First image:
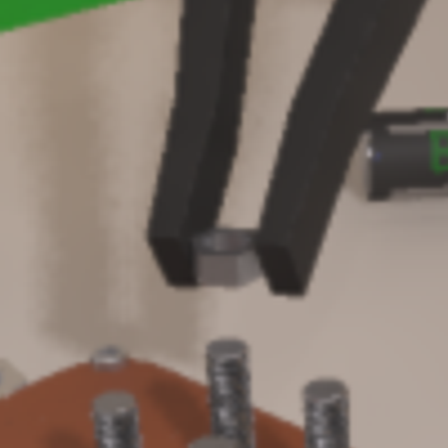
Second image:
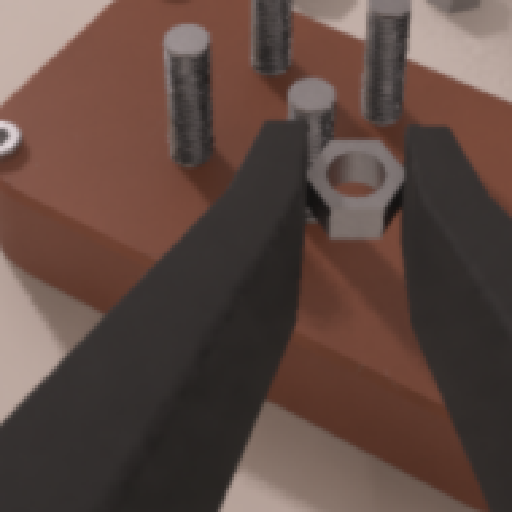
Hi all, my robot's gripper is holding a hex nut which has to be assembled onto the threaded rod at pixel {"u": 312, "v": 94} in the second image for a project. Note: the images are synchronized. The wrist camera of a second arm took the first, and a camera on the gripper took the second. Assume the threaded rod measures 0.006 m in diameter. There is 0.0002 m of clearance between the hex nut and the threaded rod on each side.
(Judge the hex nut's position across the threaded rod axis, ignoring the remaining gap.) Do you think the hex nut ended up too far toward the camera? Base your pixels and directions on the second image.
Yes
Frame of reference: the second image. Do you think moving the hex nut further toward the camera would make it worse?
Yes
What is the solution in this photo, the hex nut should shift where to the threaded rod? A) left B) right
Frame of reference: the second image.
A
